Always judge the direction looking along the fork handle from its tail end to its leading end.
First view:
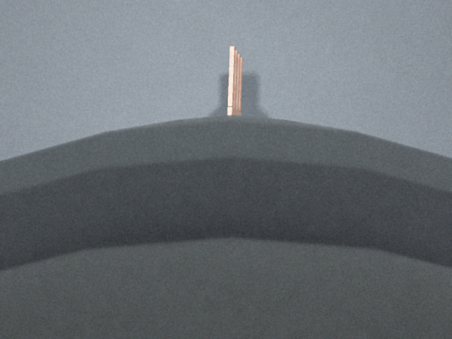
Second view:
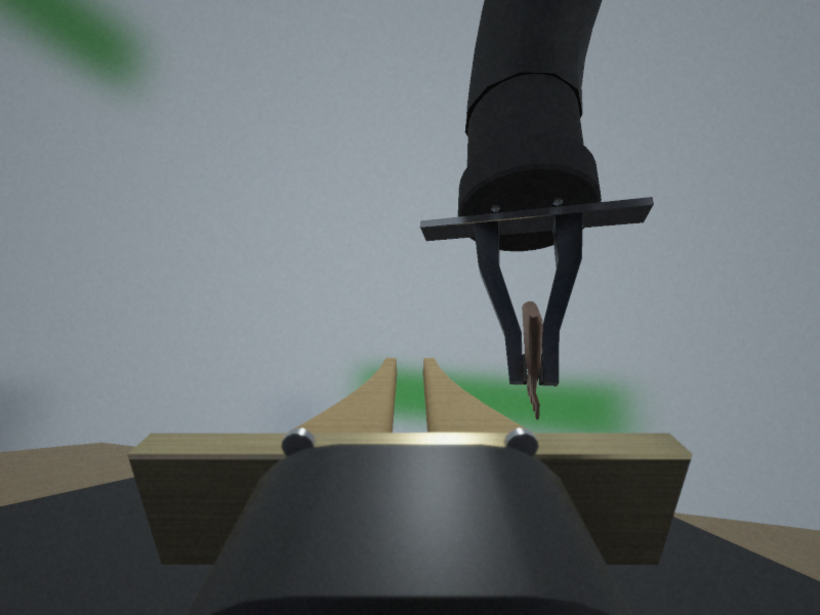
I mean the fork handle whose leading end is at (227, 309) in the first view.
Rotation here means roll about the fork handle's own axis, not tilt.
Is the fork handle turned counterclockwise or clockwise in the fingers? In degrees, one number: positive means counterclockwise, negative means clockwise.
-15

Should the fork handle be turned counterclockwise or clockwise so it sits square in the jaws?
Counterclockwise
